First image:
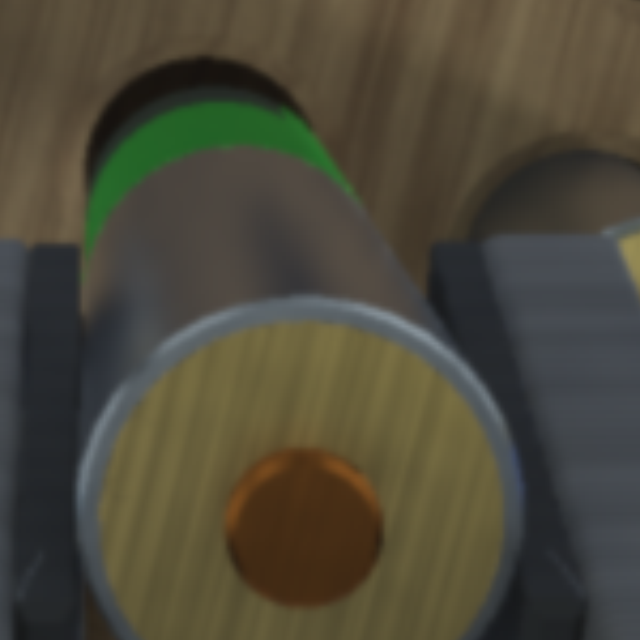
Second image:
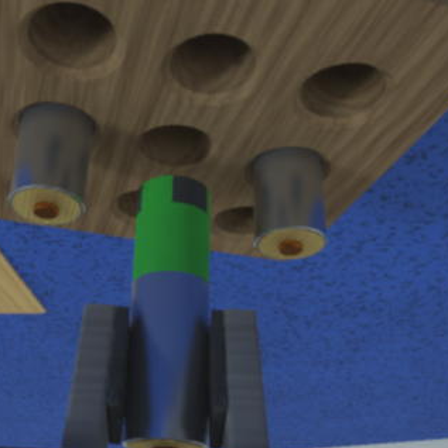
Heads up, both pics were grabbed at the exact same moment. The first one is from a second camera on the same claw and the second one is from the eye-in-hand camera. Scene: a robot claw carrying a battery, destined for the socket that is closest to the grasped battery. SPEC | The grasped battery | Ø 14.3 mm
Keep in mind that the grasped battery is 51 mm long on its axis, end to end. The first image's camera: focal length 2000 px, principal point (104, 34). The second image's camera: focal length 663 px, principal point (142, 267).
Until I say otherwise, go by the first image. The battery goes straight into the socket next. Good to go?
Yes. It's lined up and straight, so push it straight in.
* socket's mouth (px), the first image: (203, 179)
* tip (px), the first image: (212, 211)
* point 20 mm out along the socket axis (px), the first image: (224, 249)
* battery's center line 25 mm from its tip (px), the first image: (244, 322)
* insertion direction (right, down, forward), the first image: [0.00, -0.11, 0.99]
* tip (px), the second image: (173, 193)
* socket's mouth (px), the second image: (175, 152)
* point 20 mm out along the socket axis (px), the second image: (172, 237)
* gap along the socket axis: 10.0 mm
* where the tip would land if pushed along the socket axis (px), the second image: (175, 152)
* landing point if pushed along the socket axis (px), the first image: (203, 179)
